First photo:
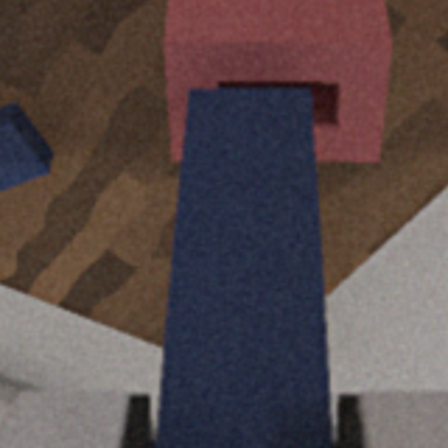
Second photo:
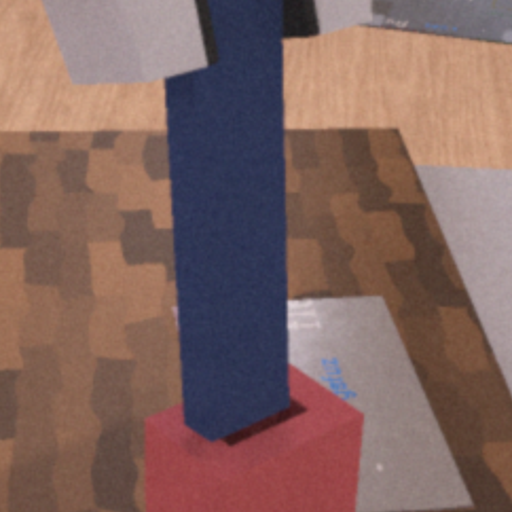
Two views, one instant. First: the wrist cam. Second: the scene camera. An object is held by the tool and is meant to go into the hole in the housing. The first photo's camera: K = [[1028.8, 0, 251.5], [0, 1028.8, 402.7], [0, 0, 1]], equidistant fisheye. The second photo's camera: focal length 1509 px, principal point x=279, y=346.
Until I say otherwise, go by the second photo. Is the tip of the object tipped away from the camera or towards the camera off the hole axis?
Towards
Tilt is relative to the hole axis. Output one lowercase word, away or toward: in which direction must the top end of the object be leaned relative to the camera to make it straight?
toward
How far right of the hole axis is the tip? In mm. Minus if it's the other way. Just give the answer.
-3
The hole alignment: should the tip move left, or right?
Right
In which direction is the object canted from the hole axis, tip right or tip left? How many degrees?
Right, 3.6°
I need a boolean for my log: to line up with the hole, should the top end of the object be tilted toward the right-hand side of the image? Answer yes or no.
yes
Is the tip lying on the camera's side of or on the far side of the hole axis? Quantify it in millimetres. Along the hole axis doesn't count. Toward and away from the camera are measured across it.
Camera's side, 2 mm
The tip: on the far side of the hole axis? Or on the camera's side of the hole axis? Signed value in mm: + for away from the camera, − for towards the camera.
-2
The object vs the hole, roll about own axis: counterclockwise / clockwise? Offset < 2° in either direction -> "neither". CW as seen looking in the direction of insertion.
neither
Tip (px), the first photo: x=249, y=110
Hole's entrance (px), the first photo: x=276, y=104
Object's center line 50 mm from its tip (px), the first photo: x=245, y=401
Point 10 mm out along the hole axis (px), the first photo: x=277, y=153
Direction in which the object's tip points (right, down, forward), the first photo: [0.01, -0.76, 0.65]
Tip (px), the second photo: x=237, y=415
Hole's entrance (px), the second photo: x=255, y=416
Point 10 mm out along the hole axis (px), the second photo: x=257, y=363
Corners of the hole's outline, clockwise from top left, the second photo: x=201, y=423, x=279, y=388, x=308, y=409, x=230, y=445
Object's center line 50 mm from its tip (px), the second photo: x=225, y=112
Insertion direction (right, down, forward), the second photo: [-0.04, 0.84, 0.54]
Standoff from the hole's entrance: 2 mm
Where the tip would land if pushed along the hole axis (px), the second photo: x=237, y=423
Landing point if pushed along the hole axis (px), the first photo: x=249, y=103
